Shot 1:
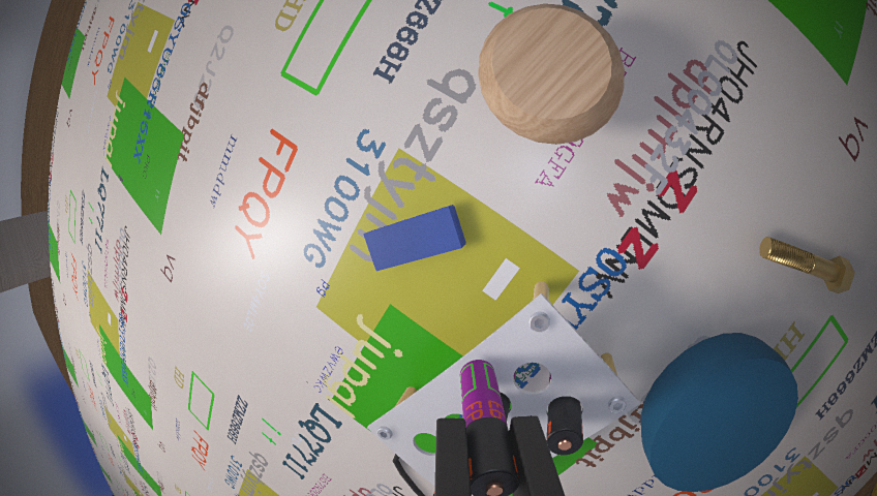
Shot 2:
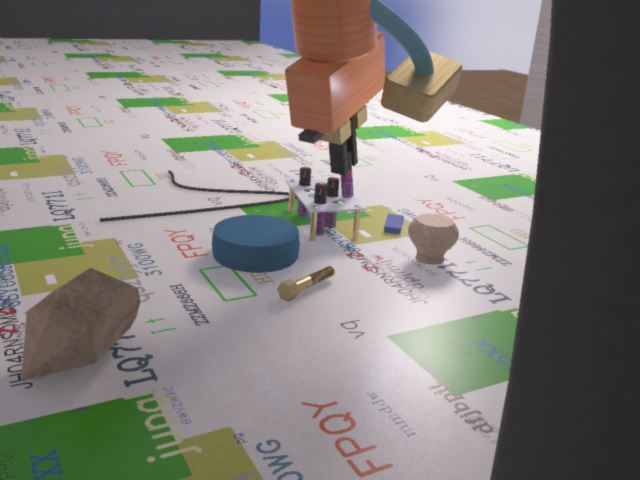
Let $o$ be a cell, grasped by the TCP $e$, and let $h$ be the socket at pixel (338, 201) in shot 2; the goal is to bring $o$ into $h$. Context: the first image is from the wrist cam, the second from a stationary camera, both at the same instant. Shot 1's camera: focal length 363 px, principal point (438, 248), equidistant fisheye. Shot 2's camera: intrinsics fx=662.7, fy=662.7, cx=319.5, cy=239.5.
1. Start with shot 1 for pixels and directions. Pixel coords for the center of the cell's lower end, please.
(477, 373)

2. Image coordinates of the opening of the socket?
(532, 378)

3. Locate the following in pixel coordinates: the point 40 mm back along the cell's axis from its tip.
(492, 472)

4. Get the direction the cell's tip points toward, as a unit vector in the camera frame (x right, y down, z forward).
[0.01, -0.23, 0.97]

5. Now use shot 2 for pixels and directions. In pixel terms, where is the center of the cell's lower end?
(347, 195)

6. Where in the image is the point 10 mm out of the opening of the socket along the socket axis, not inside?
(338, 190)

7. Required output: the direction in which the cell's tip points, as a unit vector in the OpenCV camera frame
[0.08, 0.81, 0.59]

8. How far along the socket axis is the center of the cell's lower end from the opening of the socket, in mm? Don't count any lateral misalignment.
1.4 mm

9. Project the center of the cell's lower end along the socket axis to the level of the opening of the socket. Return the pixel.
(347, 196)

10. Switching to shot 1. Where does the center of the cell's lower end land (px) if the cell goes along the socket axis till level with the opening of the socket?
(478, 371)

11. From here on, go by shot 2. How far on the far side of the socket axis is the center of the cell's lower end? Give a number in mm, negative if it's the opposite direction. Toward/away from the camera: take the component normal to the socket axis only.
14.6

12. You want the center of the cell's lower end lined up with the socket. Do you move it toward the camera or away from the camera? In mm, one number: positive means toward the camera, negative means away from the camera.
14.6

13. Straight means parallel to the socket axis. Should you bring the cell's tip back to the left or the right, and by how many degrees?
The left, 7°

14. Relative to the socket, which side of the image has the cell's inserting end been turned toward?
Right

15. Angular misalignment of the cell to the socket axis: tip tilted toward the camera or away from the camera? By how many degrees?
Away, 14°

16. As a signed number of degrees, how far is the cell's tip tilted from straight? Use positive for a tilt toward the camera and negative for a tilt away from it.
-14°

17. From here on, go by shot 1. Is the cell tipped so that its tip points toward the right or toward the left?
Its tip points toward the left.

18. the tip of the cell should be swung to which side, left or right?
right

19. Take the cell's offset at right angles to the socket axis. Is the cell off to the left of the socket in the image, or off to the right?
It's off to the left.

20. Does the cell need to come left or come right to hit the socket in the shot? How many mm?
Right, 16.5 mm
